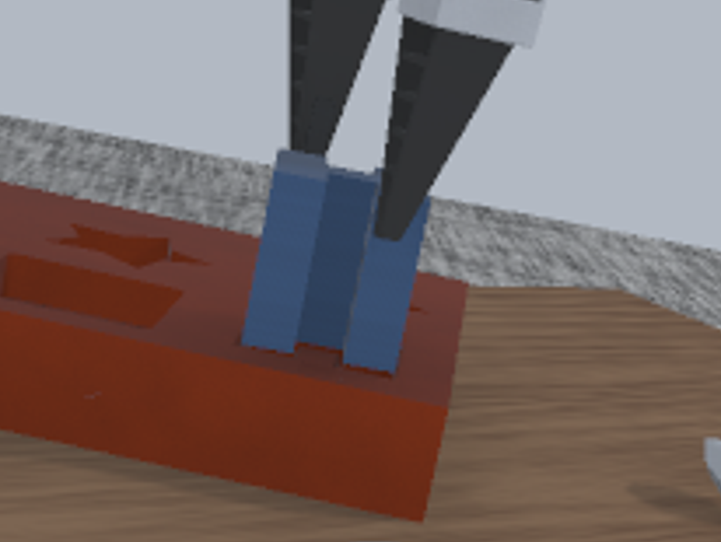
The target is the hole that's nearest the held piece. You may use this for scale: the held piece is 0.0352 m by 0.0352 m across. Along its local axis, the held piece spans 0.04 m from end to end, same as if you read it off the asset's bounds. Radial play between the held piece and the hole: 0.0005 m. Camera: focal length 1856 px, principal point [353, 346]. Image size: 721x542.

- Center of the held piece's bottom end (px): [318, 339]
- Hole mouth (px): [322, 343]
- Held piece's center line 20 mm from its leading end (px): [335, 257]
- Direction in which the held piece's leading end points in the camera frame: [-0.19, 0.95, 0.24]
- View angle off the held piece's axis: 76.1°
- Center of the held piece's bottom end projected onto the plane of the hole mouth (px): [316, 349]
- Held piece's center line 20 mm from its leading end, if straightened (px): [335, 257]
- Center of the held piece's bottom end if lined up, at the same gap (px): [324, 333]
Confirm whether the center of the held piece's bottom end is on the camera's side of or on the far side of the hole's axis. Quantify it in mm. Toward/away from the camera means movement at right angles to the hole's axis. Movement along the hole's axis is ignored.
Hard to tell from this view: probably between 17.0 mm to the camera's side and 2.0 mm to the camera's side. I'd look again from closer, or from another side.
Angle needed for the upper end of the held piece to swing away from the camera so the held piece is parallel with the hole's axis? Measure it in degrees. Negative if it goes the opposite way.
-0.1
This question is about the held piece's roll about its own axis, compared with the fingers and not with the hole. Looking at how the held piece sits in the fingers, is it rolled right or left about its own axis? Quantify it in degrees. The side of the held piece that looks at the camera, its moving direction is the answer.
26.0° left
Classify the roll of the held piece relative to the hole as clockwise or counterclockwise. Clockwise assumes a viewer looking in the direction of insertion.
Counterclockwise
